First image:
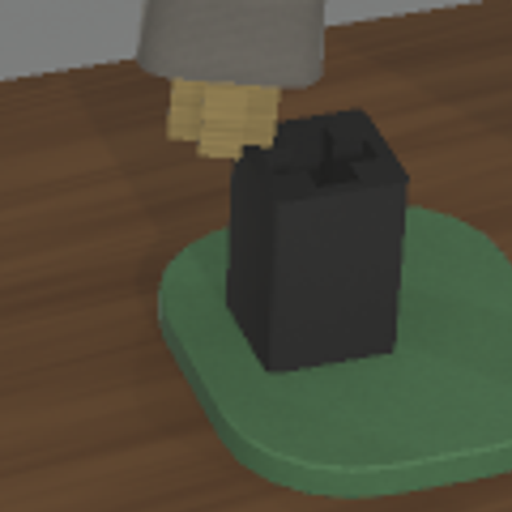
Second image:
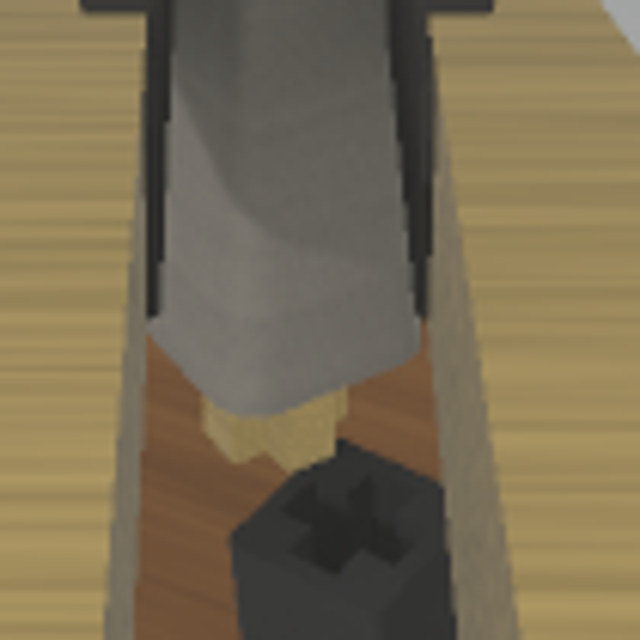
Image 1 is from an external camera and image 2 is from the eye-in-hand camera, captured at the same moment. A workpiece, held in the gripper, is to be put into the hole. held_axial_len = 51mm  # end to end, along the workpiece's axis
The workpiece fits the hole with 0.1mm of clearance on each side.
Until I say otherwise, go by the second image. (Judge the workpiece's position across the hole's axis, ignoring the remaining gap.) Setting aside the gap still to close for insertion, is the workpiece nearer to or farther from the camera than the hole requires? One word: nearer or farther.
farther
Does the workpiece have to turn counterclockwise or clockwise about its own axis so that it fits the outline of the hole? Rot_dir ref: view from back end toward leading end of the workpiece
counterclockwise
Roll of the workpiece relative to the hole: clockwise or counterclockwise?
clockwise
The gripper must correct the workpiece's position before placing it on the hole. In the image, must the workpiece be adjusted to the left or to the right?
To the right
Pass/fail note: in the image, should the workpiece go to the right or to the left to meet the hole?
To the right
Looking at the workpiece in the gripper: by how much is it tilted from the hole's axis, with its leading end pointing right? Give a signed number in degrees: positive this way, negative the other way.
-5.1
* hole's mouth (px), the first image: (320, 155)
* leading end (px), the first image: (220, 133)
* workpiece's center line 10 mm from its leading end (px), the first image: (232, 26)
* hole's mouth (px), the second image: (354, 521)
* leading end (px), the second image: (275, 427)
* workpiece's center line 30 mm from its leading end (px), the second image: (278, 47)
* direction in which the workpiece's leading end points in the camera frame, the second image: [0.00, 0.91, 0.41]
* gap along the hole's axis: 2.2 mm
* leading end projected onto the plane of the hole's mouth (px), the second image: (278, 453)
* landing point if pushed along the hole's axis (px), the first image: (219, 155)
